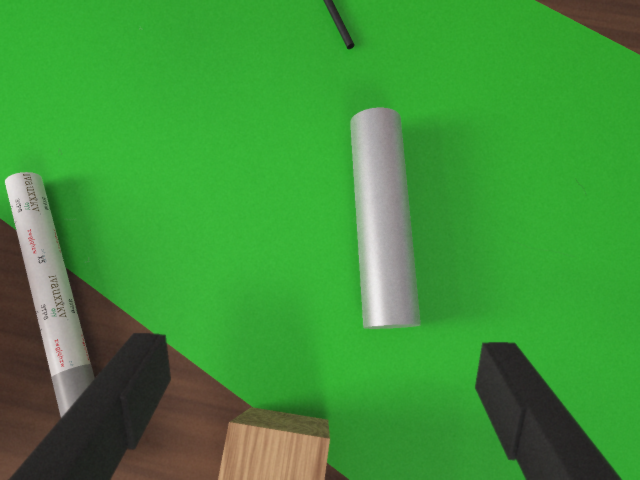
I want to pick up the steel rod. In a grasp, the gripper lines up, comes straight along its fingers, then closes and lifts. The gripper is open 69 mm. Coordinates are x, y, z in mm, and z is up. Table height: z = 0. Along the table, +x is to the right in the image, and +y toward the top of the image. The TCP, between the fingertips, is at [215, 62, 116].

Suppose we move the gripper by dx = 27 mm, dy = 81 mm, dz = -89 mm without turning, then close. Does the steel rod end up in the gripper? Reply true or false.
false

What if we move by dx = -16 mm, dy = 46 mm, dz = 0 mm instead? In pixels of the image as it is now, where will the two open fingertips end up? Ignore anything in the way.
[121, 166] and [397, 171]

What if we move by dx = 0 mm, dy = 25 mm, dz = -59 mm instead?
[228, 287] and [417, 291]
